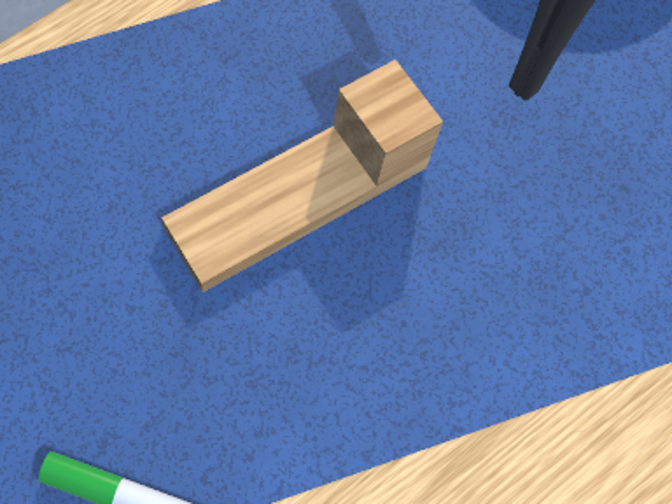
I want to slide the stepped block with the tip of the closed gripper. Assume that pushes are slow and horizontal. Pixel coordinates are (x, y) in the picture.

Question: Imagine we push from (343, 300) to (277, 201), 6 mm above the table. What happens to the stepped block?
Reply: It slides, and turns clockwise by about 25° (seen from above).
